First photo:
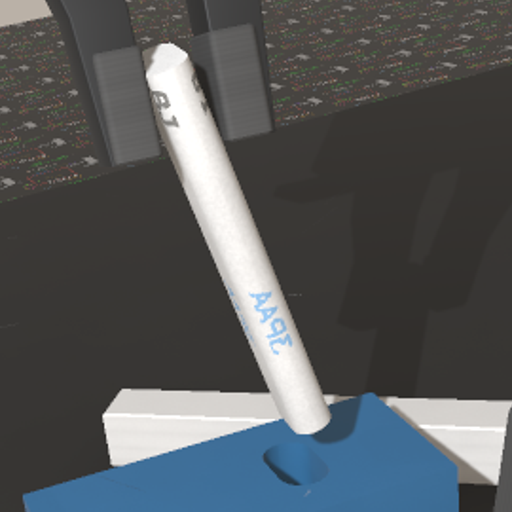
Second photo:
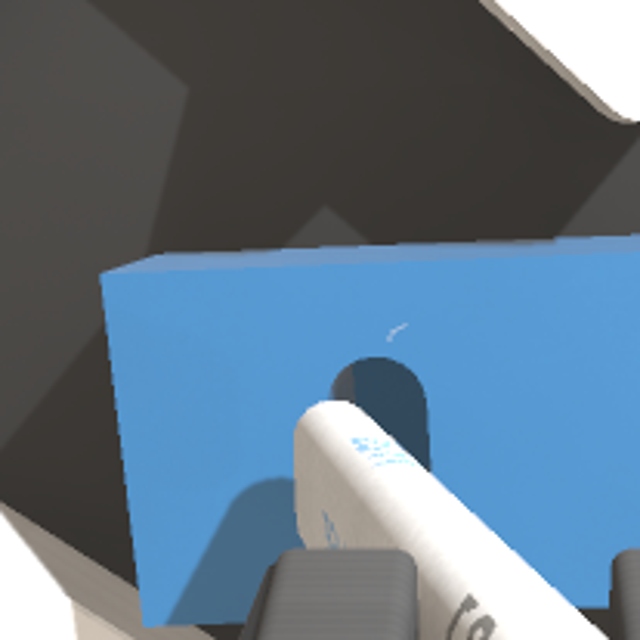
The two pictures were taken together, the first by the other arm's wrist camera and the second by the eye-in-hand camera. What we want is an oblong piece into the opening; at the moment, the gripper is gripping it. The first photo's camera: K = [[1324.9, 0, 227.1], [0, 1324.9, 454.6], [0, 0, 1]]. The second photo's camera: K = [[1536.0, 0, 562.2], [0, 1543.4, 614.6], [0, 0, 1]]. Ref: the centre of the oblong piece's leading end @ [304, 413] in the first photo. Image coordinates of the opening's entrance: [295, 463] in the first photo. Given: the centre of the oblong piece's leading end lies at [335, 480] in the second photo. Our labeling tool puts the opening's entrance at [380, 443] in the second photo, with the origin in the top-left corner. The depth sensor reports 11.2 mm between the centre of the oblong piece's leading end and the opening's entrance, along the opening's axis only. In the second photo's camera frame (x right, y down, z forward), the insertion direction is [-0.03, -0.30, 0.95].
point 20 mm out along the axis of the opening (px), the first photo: [287, 387]
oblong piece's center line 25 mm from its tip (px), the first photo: [268, 325]
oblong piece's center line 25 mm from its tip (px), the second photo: [374, 530]
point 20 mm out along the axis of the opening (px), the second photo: [364, 478]
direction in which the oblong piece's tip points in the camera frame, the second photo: [-0.29, -0.28, 0.92]
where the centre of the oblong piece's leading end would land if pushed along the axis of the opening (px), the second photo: [346, 460]
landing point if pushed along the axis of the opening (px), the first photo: [308, 454]
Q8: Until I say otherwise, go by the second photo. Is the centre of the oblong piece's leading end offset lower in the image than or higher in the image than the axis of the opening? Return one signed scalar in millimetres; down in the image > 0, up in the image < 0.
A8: 2.1
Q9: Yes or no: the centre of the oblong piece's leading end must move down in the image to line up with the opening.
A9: no
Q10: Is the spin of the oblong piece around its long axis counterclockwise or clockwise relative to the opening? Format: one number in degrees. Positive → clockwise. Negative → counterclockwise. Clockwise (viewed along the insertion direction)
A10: 3
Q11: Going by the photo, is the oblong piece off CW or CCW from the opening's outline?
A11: It's off 3° CW.
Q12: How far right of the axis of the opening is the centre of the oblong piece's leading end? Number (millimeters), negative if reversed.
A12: -4.2
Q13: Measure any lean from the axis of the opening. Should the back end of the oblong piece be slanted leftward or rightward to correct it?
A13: It should be slanted leftward.
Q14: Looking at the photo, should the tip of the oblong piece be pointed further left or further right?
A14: It should be pointed further right.
